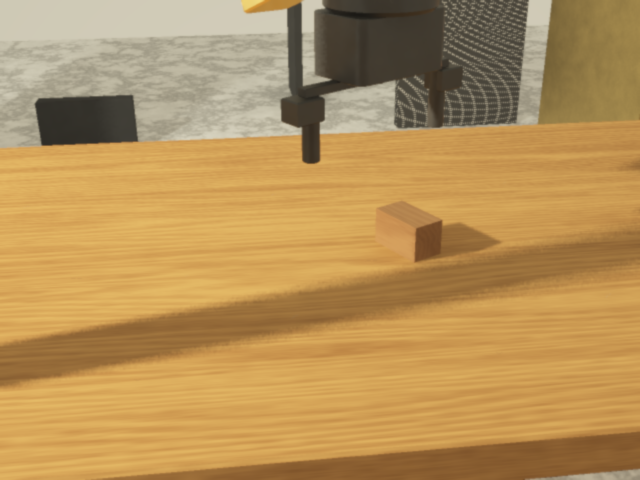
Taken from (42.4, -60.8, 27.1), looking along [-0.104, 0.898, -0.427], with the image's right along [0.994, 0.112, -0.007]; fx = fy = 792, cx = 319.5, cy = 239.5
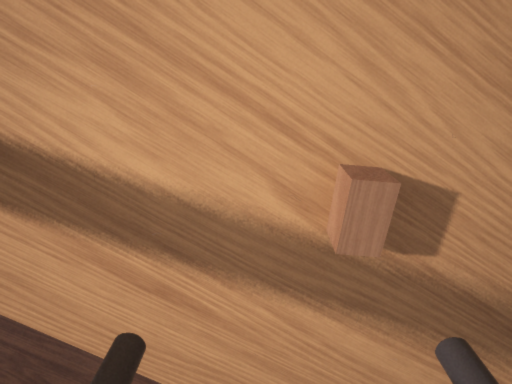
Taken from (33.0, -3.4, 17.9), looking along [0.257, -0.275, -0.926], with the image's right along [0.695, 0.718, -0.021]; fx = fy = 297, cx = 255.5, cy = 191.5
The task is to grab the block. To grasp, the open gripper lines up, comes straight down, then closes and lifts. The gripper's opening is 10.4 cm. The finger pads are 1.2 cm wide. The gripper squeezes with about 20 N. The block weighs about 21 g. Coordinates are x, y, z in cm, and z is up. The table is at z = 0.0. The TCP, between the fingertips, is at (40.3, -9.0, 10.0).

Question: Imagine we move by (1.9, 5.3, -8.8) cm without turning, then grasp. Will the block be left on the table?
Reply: No

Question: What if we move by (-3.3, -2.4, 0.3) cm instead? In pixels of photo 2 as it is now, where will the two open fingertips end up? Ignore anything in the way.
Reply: (26, 333) and (324, 337)

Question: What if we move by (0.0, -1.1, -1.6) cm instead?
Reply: (143, 324) and (390, 328)

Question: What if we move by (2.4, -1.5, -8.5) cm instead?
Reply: (208, 265) and (365, 267)

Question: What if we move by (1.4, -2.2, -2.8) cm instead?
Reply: (162, 333) and (378, 336)

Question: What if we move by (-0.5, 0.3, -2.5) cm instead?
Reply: (163, 285) and (403, 287)
